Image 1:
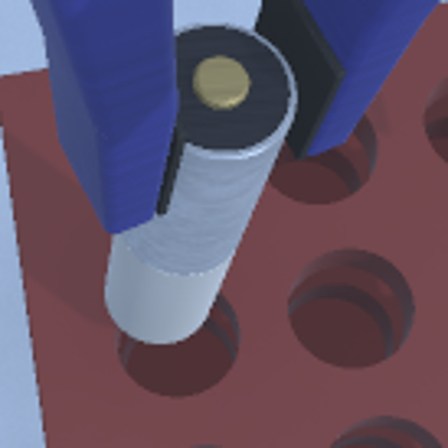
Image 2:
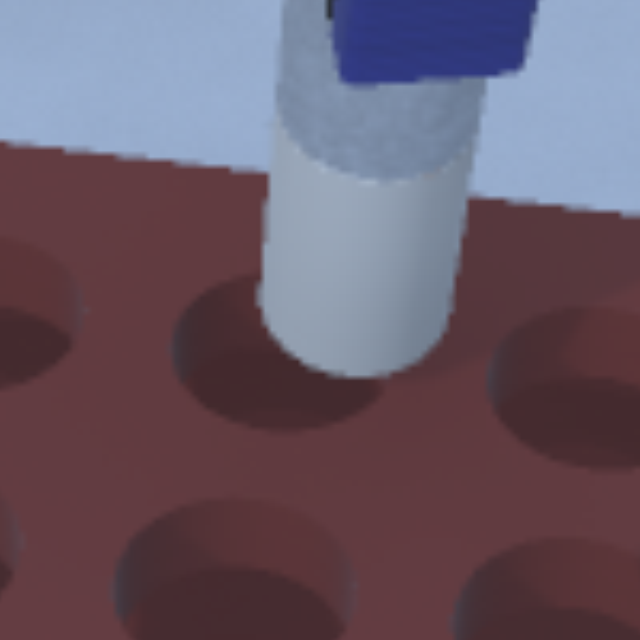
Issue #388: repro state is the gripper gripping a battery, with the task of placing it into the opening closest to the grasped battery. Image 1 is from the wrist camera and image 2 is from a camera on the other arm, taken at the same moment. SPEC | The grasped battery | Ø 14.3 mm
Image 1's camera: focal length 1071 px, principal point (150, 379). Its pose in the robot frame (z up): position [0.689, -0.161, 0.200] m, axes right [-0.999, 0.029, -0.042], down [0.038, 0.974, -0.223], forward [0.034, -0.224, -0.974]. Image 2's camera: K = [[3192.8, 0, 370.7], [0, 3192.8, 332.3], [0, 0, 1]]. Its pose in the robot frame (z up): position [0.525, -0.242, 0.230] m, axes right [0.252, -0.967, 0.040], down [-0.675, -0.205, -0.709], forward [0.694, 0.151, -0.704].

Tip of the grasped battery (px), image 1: (157, 294)
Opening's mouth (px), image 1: (177, 336)
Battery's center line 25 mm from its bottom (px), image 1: (182, 211)
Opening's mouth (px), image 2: (284, 349)
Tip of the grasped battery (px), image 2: (354, 301)
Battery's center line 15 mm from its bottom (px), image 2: (369, 177)
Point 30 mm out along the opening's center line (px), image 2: (293, 42)
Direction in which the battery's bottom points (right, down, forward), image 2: [-0.08, 0.58, 0.81]
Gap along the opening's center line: 4.2 mm
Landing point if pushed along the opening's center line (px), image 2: (352, 341)
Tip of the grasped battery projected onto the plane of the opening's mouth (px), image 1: (159, 303)

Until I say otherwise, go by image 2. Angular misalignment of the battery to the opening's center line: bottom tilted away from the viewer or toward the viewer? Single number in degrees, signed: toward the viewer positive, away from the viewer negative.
-9.3

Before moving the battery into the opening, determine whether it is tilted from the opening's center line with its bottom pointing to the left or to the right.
Left

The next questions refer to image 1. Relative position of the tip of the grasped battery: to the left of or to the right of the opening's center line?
Left
